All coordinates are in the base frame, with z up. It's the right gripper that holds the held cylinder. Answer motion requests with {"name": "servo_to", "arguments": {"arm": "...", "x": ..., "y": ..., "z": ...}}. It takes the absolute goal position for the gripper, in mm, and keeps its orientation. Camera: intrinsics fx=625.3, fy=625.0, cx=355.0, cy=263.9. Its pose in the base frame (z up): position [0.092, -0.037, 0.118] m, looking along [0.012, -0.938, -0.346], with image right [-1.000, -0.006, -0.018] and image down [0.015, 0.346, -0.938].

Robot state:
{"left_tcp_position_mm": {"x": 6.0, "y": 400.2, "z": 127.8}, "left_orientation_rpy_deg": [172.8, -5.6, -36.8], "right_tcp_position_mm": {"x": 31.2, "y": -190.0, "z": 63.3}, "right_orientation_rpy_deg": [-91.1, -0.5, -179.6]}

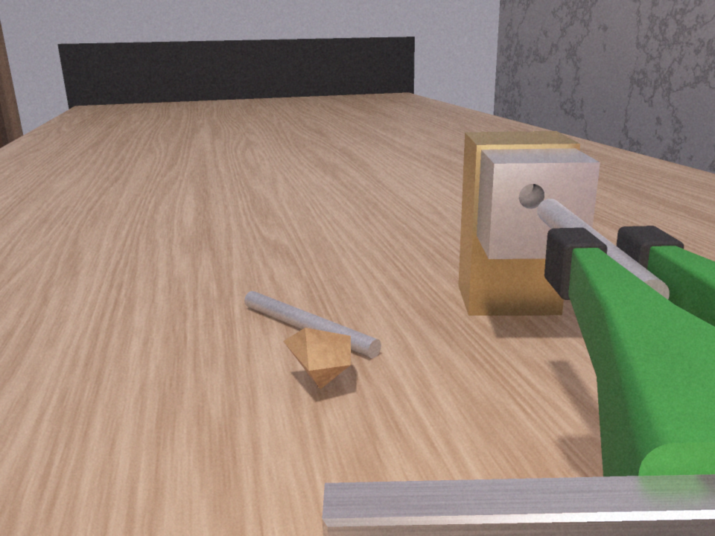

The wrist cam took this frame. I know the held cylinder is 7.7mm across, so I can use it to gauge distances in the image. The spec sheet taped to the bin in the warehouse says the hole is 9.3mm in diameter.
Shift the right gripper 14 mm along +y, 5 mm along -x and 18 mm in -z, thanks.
{"name": "servo_to", "arguments": {"arm": "right", "x": 26.2, "y": -176.0, "z": 45.3}}
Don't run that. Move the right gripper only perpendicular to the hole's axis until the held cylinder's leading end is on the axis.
{"name": "servo_to", "arguments": {"arm": "right", "x": 31.2, "y": -190.0, "z": 62.1}}
